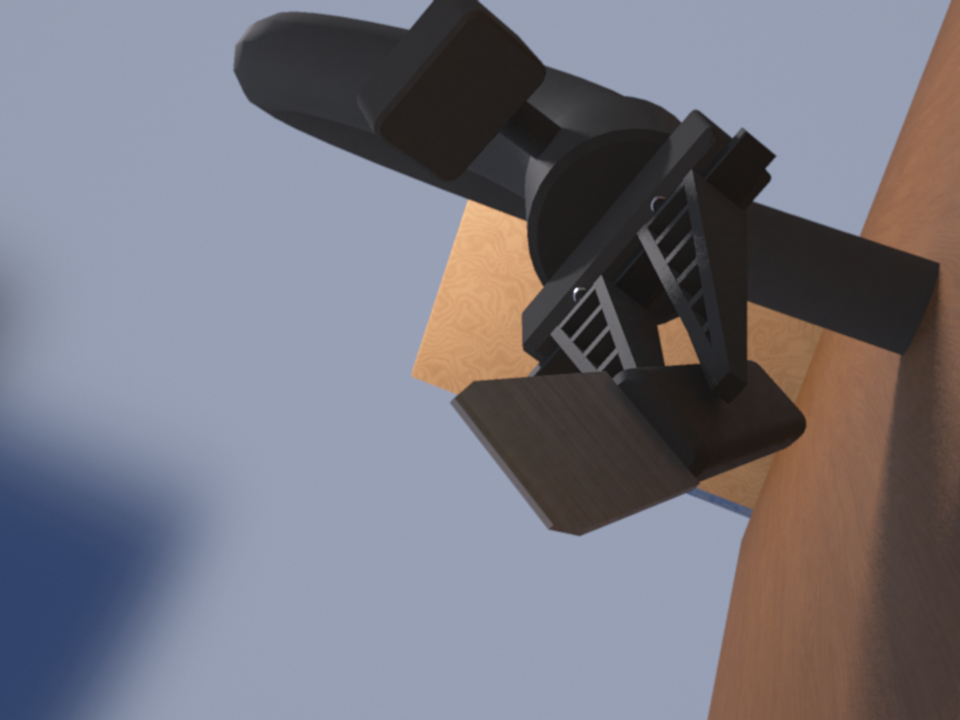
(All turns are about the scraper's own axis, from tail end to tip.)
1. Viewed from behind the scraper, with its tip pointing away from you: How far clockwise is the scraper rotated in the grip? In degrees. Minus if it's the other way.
-5.0
